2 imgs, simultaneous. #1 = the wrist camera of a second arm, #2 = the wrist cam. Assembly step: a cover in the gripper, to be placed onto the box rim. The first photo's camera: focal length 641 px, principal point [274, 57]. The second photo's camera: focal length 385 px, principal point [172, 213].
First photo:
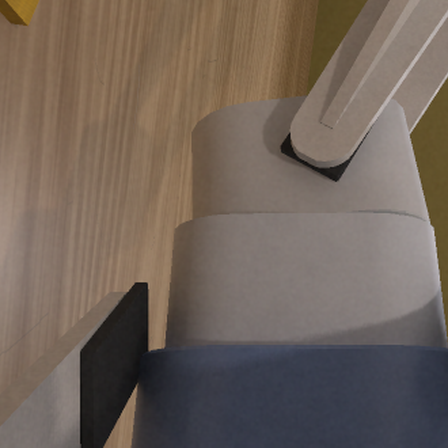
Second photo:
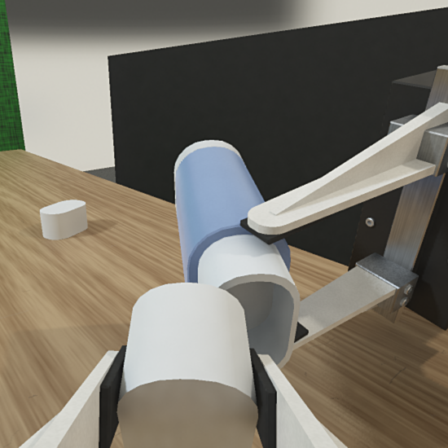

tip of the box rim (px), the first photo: [303, 236]
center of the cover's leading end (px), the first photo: [312, 246]
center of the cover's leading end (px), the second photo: [187, 340]
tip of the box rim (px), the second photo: [250, 332]
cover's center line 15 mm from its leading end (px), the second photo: [187, 385]
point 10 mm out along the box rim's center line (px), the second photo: [258, 357]
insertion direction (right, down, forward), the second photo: [-0.05, -0.50, 0.86]
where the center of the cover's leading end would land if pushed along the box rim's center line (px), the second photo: [186, 332]
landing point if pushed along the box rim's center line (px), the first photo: [312, 261]
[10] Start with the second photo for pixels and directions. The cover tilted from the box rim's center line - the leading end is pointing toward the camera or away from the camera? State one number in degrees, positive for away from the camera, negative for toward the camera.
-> -4
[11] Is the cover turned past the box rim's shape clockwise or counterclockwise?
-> clockwise
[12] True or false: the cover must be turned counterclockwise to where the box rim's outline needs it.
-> True
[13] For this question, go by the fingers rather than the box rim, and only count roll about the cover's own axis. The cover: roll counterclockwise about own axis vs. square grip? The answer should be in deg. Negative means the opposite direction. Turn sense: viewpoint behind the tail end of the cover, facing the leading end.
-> 0
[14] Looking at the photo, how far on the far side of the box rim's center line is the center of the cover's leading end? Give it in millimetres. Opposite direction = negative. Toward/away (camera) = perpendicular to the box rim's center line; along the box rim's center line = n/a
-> -5.2
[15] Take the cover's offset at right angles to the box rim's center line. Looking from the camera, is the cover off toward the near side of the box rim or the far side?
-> Near side
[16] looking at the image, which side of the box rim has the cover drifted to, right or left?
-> left
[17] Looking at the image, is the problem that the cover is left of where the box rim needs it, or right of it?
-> It's left of it.
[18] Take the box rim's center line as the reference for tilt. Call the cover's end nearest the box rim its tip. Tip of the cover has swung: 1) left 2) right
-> 2
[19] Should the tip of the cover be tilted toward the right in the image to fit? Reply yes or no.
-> no
